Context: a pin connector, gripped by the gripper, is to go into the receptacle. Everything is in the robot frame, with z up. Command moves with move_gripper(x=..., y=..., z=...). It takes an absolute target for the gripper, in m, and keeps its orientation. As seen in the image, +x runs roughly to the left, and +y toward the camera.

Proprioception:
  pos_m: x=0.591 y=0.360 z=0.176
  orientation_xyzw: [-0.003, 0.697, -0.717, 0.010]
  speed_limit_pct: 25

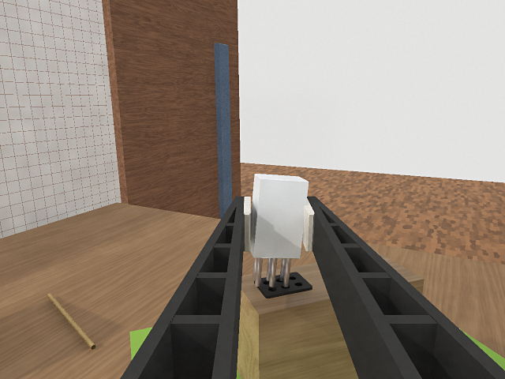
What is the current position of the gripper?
x=0.591 y=0.360 z=0.176
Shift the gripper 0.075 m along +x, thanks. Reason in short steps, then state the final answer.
Now at x=0.591 y=0.360 z=0.176
Move by x=0.075 y=0.000 z=0.000
x: 0.591 + 0.075 = 0.666
y: 0.360 + 0.000 = 0.360
z: 0.176 + 0.000 = 0.176
Final answer: move_gripper(x=0.666, y=0.360, z=0.176)
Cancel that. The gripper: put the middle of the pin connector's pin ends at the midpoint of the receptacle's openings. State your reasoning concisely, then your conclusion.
Now at x=0.591 y=0.360 z=0.176
Move by x=-0.005 y=-0.001 z=-0.001
x: 0.591 - 0.005 = 0.586
y: 0.360 - 0.001 = 0.359
z: 0.176 - 0.001 = 0.175
Final answer: move_gripper(x=0.586, y=0.359, z=0.175)
